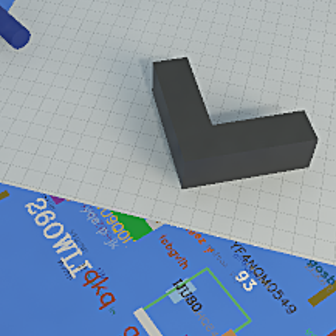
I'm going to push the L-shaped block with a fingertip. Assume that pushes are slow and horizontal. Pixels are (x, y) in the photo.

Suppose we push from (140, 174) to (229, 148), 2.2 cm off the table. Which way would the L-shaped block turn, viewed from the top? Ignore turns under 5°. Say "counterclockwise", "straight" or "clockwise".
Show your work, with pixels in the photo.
In the photo, it goes mostly right.
The center of mass is at (215, 131). Projected to the push's height, it's at (217, 122).
The push's line passes below the center of mass.
Pushing right, below the center of mass, turns it counterclockwise.
Answer: counterclockwise
